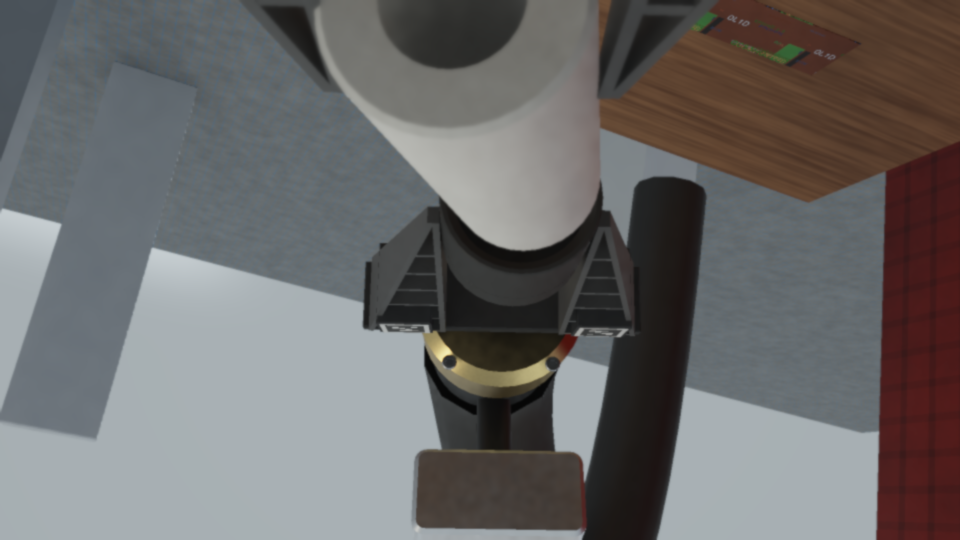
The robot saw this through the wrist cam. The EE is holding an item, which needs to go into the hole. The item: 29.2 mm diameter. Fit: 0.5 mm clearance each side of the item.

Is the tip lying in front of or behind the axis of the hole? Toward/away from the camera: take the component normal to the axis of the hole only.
In front
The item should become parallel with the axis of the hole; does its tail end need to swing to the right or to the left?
Right
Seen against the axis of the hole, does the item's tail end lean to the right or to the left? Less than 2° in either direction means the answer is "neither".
Left
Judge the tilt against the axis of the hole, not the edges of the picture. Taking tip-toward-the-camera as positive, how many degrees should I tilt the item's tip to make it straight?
9 degrees
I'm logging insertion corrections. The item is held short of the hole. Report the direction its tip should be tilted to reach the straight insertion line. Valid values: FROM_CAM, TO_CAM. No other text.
TO_CAM
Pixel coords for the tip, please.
(524, 175)
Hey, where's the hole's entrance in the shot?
(521, 195)
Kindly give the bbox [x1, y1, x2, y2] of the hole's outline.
[454, 132, 587, 260]
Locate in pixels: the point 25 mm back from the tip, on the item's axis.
(511, 143)
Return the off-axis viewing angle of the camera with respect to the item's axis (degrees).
13
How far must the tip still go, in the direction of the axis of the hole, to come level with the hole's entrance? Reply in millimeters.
27 mm
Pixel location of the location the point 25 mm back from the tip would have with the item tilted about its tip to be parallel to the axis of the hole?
(533, 125)
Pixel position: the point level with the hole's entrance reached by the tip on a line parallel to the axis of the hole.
(516, 216)
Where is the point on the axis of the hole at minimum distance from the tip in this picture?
(530, 151)
